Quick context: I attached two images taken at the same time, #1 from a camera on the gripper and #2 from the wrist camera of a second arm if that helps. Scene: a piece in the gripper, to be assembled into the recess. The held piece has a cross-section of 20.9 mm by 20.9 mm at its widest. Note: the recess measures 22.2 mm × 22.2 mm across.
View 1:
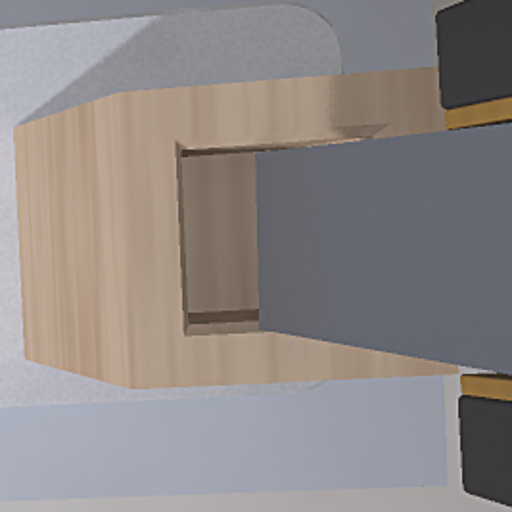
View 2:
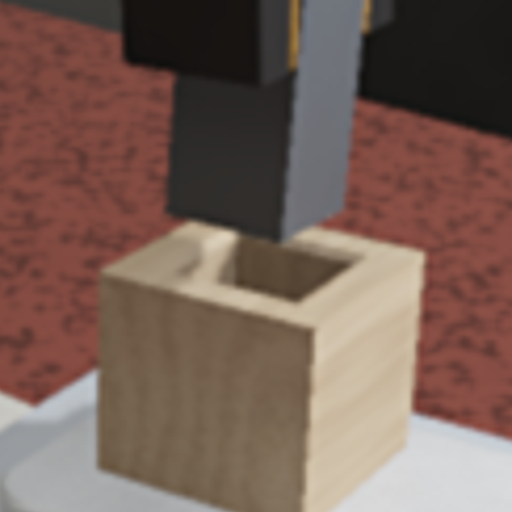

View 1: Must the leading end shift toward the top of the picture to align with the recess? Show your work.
Leading end at (352, 235), recess at (286, 231)
Gap along the axis ≈ 7.3 mm
Pushed straight in, it lands at (309, 236)
Its miss has a component of 5.7 px toward the bottom of the picture
Scale that way ≈ 8.05 px/mm
Offset = 5.7 / 8.05 = 0.7 mm
Final answer: yes
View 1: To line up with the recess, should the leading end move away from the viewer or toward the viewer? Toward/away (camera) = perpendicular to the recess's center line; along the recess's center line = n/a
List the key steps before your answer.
View 1: leading end at (352, 235), recess at (286, 231)
View 2: leading end at (254, 214), recess at (264, 262)
Let g be the gap along the axis, d the offset away from view 1's camera, and s the offset downward in view 1
s ≈ 0.7 mm
In view 1 it looks 6.1 mm out along the axis: 0.52 g + 0.85 d = 6.1
In view 2 it looks 7.5 mm out along the axis: 0.93 g + 0.18 d + 0.31 s = 7.5
Solving: g = 7.3 mm, d = 2.7 mm
Final answer: toward
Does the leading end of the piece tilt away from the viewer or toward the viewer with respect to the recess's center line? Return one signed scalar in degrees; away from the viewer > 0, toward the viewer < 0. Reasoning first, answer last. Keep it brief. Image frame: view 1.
If it were straight, the piece would be seen about 34° from end-on
It's seen about 33° from end-on
Its rear end leans 34 - 33 = 1° toward the viewer, so its leading end points away from the viewer
Final answer: +1
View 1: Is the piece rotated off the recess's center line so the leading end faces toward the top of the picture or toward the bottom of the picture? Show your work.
Leading end at (352, 235)
20 mm back along its center line: (499, 238)
If it were straight, that would be at (504, 231)
The difference has a component of 6.3 px toward the bottom of the picture
At about 10.4 px/mm, that's 6.3 / 10.4 = 0.6 mm
Its rear end leans asin(0.6 / 20) = 2° that way, so its leading end points toward the top of the picture
Final answer: up
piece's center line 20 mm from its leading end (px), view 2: (264, 92)
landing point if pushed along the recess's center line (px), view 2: (252, 257)
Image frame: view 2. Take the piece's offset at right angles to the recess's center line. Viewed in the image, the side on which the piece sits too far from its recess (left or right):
Left
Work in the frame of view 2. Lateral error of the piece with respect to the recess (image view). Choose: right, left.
Left
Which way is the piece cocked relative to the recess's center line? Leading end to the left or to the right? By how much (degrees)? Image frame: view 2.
left, 2°
